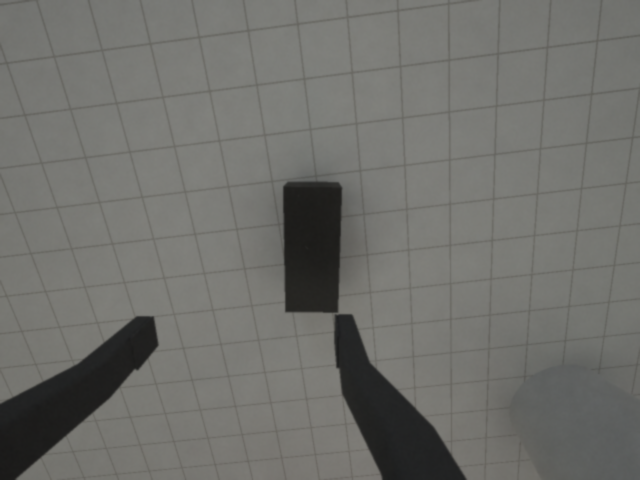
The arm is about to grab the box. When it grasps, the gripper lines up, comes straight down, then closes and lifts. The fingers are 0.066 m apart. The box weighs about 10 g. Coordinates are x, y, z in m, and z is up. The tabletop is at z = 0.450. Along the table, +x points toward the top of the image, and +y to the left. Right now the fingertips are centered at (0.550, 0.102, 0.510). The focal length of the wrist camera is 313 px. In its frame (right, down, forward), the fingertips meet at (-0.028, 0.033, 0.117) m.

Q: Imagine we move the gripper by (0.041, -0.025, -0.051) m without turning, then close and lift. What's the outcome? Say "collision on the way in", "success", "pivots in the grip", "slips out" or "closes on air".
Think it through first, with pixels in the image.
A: Open fingertips: (247, 200) and (380, 199)
Their height above the table: 0.009 m
Way in: clear.
The fingers overlap it by 0.017 m from their tips.
Width at the pads: 0.025 m
Once gripped, the pads press on it head-on.
Weight: about 10 g
Center of mass: (312, 245), 0.023 m horizontally from the middle of where it's gripped
The pads can hold that.
Answer: success

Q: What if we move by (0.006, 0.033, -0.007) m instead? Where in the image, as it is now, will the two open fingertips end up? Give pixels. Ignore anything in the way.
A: (79, 307) and (249, 305)

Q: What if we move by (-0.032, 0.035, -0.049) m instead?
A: (145, 333) and (265, 332)

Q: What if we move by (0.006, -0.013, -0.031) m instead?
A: (216, 283) and (359, 281)
